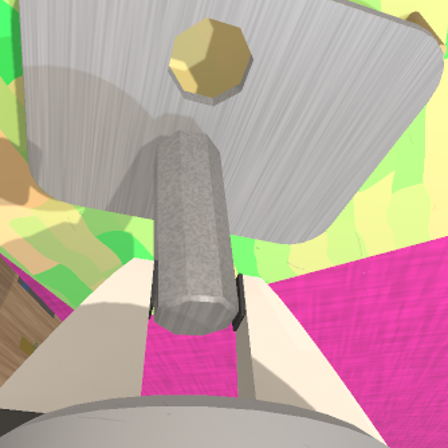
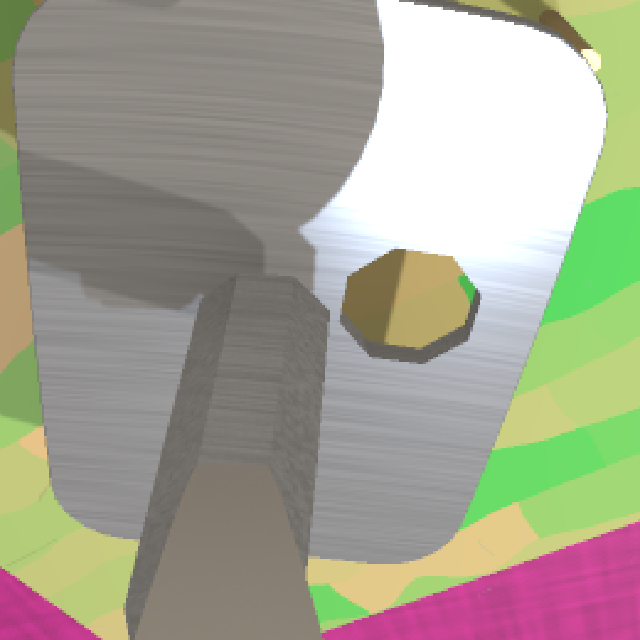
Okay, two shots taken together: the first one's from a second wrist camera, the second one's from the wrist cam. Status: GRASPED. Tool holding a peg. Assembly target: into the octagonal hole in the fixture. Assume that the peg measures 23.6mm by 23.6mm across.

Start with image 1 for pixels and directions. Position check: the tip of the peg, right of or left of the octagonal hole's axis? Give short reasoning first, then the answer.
Tip at (186, 155), octagonal hole at (210, 65)
Gap along the axis ≈ 11.6 mm
Pushed straight in, it lands at (186, 137)
Its miss has a component of 26.4 px left
Scale that way ≈ 2.71 px/mm
Offset = 26.4 / 2.71 = 9.7 mm
So: left

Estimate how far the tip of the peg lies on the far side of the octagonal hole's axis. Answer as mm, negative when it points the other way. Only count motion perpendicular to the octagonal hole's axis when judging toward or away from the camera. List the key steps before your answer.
Image 1: tip at (186, 155), octagonal hole at (210, 65)
Image 2: tip at (265, 321), octagonal hole at (410, 308)
Let g be the gap along the axis, d the offset away from image 1's camera, and s the offset to the right in image 1
s ≈ -9.7 mm
In image 1 it looks 28.8 mm out along the axis: 0.44 g + 0.9 d + 0.06 s = 28.8
In image 2 it looks -1.7 mm out along the axis: 0.57 g - 0.01 d + 0.82 s = -1.7
Solving: g = 11.4 mm, d = 27.1 mm
So: 27.1

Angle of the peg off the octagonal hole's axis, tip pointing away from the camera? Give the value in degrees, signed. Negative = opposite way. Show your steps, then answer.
If it were straight, the peg would be seen about 36° from end-on
It's seen about 40° from end-on
Its tail end leans 40 - 36 = 4° away from the camera, so its tip points towards the camera
So: -4

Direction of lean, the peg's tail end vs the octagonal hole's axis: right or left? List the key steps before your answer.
Tip at (186, 155)
50 mm back along its center line: (192, 263)
If it were straight, that would be at (186, 256)
The difference has a component of 5.3 px right
At about 3.19 px/mm, that's 5.3 / 3.19 = 1.7 mm
Its tail end leans asin(1.7 / 50) = 2° that way, so its tip points left
So: right
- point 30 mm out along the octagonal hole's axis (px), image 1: (213, 115)
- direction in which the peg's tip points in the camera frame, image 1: [-0.04, -0.86, 0.51]
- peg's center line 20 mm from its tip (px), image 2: (253, 392)
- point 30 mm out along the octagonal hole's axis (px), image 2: (424, 405)
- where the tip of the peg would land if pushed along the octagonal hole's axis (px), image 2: (267, 287)
